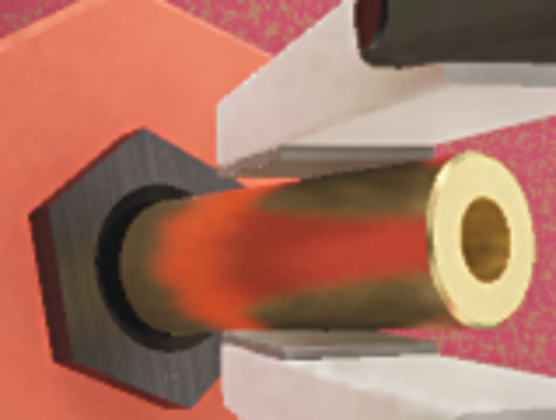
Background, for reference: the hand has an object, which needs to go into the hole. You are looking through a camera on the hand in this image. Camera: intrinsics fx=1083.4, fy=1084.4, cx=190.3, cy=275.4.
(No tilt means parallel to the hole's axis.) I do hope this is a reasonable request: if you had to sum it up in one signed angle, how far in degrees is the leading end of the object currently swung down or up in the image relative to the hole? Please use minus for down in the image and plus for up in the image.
+4°
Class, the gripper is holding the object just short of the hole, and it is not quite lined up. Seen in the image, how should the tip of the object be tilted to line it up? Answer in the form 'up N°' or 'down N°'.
down 4°
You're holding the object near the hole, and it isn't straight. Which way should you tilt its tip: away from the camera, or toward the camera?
away
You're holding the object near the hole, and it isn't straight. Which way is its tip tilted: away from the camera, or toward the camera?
toward
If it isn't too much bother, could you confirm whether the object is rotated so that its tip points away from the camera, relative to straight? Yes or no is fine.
No
